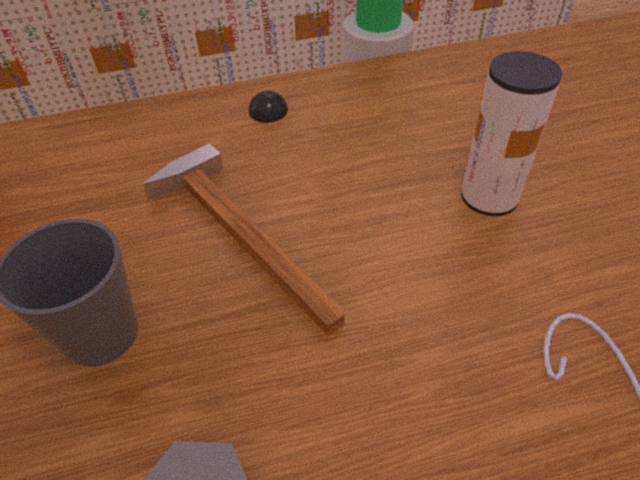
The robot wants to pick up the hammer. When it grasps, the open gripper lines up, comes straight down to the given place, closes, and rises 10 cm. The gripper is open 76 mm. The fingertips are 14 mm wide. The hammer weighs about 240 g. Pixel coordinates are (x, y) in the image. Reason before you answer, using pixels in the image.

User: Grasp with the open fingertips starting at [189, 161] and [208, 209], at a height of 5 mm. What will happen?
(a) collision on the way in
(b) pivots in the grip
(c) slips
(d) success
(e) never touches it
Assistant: Way in: a finger hits the hammer at [208, 203].
Answer: a
